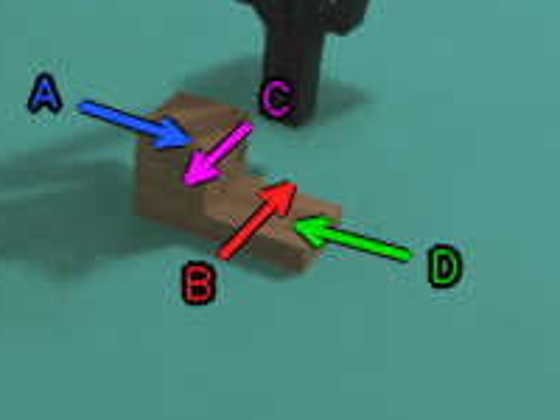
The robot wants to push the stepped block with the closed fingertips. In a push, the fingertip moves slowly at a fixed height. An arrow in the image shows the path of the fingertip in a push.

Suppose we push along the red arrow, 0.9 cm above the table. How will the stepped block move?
It slides, and turns counterclockwise by about 60° (seen from above).
